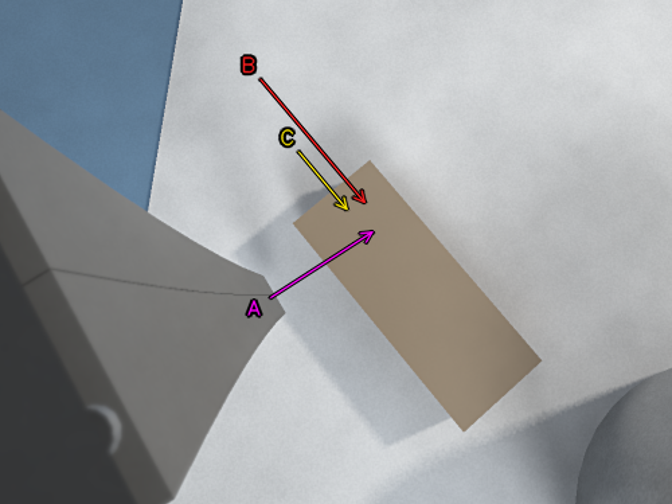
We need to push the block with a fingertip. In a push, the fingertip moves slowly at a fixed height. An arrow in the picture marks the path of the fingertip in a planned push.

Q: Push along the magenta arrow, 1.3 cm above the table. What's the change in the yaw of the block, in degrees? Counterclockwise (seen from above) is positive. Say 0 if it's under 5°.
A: -22
